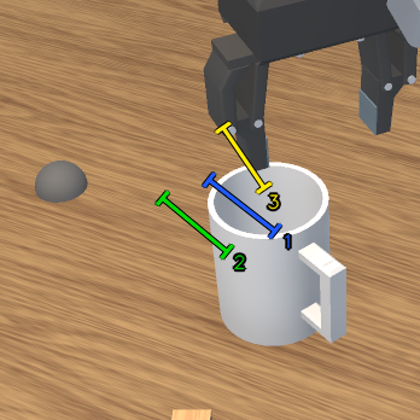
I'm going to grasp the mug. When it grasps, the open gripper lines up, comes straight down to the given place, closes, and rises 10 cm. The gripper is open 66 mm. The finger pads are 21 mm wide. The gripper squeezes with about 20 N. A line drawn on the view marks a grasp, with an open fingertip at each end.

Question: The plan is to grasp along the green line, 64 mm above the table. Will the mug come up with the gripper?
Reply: No.
